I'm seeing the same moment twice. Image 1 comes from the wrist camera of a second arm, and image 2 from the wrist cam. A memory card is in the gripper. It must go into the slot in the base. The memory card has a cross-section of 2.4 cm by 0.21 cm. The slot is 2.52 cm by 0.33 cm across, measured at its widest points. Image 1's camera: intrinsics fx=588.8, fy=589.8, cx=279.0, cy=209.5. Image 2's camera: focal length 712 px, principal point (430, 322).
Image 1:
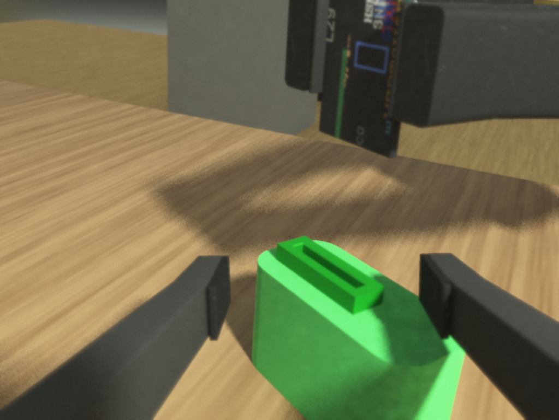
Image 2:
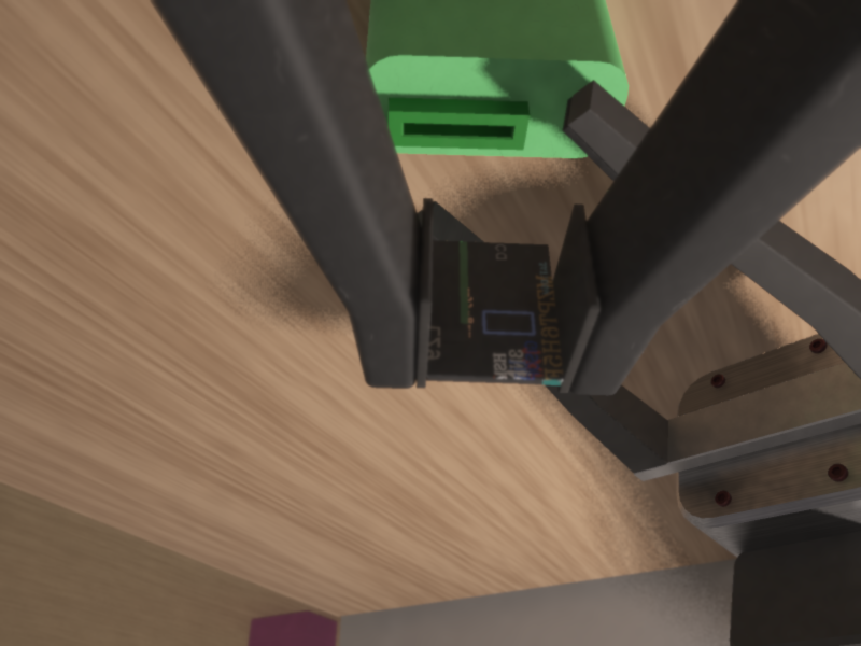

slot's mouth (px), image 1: (327, 263)
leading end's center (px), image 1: (355, 143)
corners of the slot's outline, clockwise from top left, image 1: (293, 245), (303, 243), (365, 283), (356, 287)
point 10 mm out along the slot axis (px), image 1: (331, 229)
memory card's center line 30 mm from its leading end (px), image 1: (369, 6)
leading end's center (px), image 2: (488, 245)
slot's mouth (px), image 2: (457, 131)
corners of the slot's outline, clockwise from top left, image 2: (403, 123), (513, 127), (511, 138), (402, 135)
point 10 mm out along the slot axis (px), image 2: (459, 160)
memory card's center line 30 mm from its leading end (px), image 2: (494, 371)
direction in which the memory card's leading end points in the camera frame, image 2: [0.01, -0.81, 0.59]
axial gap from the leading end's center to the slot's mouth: 34.3 mm
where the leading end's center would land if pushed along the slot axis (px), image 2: (480, 134)
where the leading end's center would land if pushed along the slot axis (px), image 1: (339, 273)
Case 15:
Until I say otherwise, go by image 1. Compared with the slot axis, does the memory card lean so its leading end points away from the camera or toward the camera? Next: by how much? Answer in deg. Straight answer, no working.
toward, 1°
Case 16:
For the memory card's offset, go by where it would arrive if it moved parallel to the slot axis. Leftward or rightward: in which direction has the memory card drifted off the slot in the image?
Rightward
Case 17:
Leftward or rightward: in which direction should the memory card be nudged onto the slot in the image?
Leftward
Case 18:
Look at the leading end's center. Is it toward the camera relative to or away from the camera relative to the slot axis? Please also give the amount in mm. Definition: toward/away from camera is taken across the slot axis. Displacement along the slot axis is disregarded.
toward, 4.4 mm
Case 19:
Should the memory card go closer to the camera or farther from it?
Farther
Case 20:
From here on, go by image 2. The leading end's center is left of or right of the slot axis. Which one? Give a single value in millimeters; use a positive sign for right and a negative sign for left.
5.3
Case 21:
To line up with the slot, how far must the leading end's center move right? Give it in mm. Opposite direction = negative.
-5.3
